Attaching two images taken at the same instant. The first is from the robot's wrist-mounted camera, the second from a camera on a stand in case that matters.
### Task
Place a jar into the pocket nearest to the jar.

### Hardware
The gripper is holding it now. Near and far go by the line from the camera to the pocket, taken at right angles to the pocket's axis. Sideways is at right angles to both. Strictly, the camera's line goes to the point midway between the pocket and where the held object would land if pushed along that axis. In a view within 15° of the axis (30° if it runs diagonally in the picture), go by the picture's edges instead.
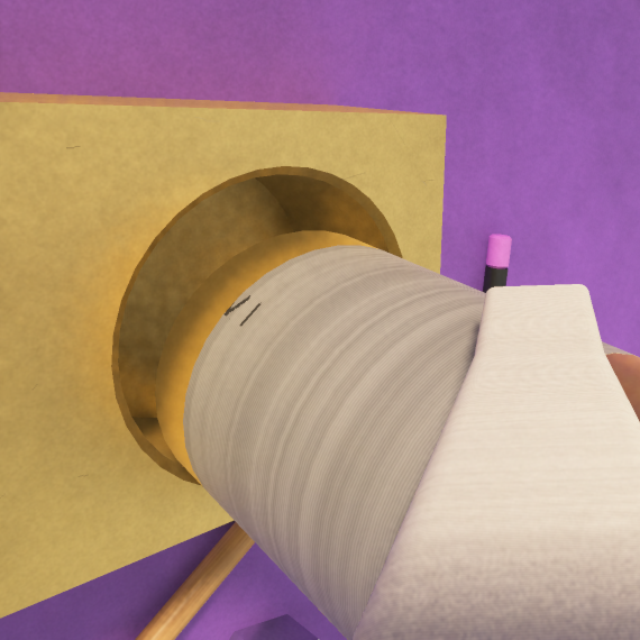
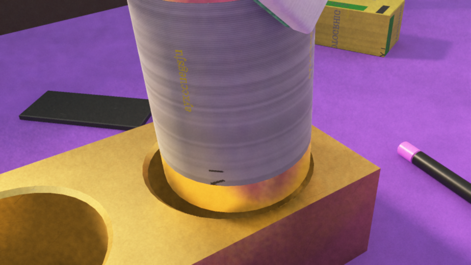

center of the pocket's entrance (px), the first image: (283, 328)
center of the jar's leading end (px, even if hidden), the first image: (293, 359)
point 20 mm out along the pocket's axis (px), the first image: (339, 351)
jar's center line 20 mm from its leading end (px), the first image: (342, 392)
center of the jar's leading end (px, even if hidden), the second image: (237, 161)
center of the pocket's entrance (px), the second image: (228, 160)
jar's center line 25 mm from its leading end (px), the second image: (232, 112)
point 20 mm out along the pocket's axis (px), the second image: (226, 120)
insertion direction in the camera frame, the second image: [0.03, 0.84, 0.54]
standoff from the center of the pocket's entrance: 0.31 cm
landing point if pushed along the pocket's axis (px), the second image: (237, 167)
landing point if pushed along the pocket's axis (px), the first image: (285, 355)
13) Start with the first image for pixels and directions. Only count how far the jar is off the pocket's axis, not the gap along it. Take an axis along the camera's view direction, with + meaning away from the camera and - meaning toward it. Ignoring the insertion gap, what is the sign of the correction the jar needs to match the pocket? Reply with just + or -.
-
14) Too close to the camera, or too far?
Too far.
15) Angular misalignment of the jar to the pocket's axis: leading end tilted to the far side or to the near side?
far side
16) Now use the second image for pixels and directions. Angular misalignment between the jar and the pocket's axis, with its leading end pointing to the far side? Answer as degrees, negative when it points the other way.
+6
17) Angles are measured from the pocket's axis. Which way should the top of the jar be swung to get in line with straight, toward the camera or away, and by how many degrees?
Away from the camera, 6°
